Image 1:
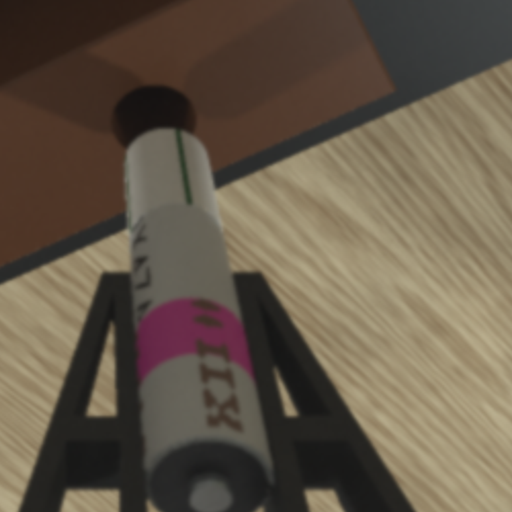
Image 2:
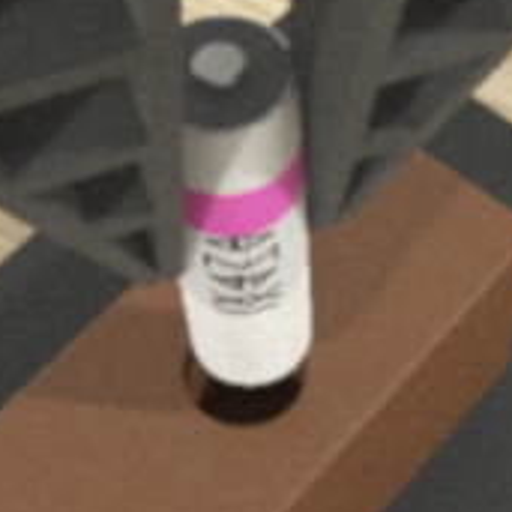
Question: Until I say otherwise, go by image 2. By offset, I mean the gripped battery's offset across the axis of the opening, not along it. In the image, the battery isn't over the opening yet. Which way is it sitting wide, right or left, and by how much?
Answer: Right, 1.2 mm

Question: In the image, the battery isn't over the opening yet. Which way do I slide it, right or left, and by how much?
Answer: Left, 1.2 mm
